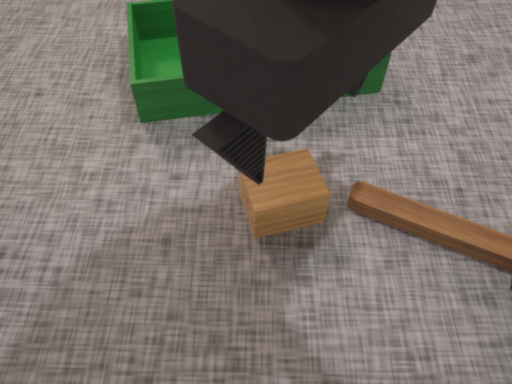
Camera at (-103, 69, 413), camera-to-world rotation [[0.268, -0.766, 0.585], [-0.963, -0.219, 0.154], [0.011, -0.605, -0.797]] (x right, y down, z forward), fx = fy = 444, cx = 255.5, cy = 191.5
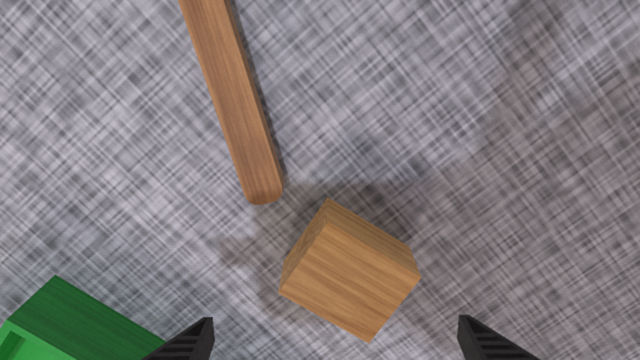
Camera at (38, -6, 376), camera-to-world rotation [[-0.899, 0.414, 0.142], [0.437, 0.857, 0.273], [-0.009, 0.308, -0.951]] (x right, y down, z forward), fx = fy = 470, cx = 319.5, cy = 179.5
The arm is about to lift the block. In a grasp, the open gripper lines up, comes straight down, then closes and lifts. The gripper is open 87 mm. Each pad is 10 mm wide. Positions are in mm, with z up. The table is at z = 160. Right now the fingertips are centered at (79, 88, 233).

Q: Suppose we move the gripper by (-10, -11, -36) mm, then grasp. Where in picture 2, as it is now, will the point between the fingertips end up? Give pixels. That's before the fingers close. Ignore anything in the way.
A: (343, 248)

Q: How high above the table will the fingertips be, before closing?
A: 37 mm

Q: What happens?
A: The fingers miss it, and close on air.
